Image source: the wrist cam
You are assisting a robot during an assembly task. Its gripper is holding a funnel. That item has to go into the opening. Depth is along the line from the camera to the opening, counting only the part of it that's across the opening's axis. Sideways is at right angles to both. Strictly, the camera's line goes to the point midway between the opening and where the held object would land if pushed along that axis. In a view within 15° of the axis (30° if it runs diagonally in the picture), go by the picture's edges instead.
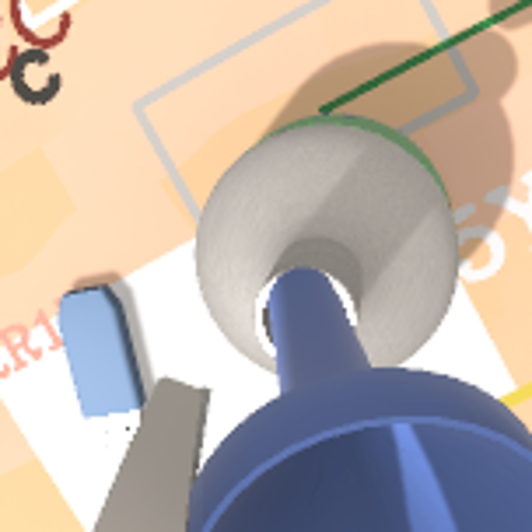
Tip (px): (302, 299)
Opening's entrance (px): (304, 319)
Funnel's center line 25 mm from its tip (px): (322, 368)
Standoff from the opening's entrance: 14 mm
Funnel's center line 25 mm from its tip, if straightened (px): (285, 342)
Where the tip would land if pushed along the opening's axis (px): (310, 279)
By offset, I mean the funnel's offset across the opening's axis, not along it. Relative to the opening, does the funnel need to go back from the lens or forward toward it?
Back from the lens, 7 mm.
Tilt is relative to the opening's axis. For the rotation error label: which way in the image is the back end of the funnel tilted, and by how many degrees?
Right, 14.4°
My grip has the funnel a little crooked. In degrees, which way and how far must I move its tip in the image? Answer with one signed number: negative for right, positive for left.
-14.4°
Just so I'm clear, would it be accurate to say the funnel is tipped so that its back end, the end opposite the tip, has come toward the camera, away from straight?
No
